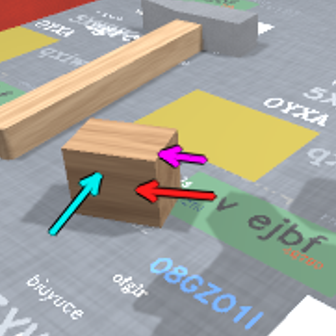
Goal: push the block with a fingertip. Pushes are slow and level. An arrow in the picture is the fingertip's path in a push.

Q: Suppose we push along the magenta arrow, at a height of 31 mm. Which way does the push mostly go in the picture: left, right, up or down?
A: left

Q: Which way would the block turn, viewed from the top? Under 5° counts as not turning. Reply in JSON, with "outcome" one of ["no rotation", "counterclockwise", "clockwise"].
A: {"outcome": "no rotation"}
